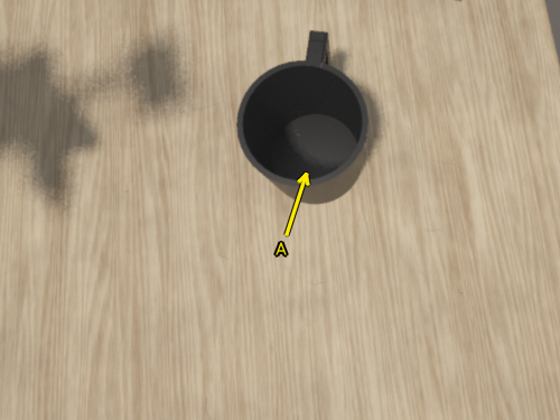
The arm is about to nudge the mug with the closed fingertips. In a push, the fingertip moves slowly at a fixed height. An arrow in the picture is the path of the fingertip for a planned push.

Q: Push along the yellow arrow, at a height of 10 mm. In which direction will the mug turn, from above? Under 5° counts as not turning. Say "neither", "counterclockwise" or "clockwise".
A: neither
